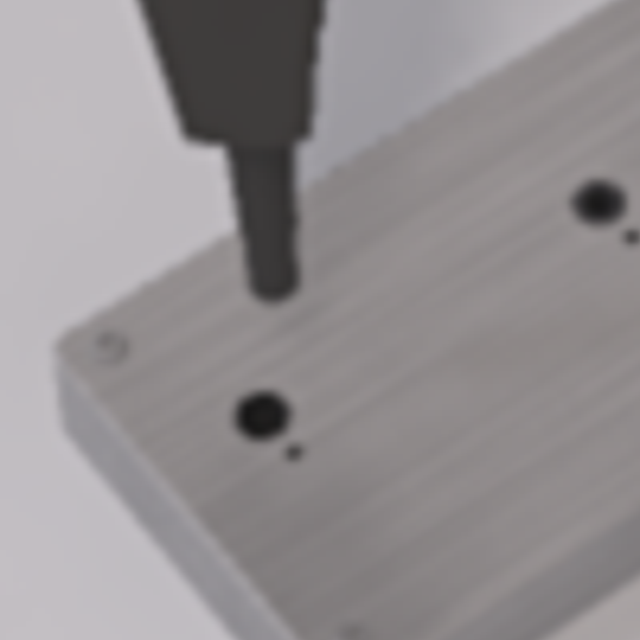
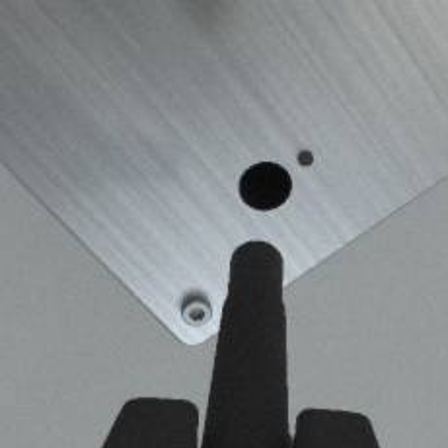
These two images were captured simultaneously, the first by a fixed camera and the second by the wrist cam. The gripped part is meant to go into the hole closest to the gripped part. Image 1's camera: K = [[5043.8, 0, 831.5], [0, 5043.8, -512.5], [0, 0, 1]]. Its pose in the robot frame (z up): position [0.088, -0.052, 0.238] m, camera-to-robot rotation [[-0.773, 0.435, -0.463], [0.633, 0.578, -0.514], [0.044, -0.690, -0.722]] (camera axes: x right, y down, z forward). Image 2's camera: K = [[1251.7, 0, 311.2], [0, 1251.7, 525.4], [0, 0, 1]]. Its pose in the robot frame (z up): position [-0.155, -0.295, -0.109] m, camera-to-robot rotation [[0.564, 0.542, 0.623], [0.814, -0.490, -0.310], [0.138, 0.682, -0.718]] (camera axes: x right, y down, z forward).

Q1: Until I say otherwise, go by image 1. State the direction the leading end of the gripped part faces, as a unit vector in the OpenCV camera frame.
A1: [0.00, 0.78, 0.62]
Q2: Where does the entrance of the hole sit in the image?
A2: (262, 415)
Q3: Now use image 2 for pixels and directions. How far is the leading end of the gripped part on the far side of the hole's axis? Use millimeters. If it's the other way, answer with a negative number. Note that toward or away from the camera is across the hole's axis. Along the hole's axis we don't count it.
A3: -2.6
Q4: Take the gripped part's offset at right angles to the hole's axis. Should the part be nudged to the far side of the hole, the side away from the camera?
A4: Yes
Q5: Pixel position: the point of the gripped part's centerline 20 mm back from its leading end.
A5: (250, 372)
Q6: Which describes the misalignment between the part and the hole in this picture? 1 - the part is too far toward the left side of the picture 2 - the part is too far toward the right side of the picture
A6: 1
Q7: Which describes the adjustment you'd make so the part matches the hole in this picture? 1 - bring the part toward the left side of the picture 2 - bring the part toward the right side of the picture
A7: 2
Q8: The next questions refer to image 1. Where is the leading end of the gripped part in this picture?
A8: (274, 284)
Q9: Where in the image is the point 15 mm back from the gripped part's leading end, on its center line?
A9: (264, 190)
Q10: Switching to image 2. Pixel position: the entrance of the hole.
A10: (265, 186)
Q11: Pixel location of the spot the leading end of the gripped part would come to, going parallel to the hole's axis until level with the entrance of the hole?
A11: (239, 173)
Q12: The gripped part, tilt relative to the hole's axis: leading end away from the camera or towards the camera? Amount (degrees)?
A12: 1 deg towards
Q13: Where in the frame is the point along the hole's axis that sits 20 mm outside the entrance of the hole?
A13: (284, 270)
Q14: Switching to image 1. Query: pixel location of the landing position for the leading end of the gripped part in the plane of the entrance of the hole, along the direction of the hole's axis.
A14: (280, 390)
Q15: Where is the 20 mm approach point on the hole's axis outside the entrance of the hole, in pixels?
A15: (255, 315)
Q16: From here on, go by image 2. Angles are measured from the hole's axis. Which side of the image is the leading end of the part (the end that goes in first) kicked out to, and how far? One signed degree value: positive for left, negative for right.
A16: -8°
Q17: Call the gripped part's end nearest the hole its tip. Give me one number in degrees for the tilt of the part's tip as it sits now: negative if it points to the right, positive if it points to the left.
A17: -8°
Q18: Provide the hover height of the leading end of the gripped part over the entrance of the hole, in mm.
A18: 21.1
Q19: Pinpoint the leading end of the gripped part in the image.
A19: (257, 262)
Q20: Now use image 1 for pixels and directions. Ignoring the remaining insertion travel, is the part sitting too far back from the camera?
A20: Yes.
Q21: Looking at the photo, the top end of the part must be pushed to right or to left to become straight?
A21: right
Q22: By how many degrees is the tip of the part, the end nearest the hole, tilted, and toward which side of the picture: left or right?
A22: 2° to the right
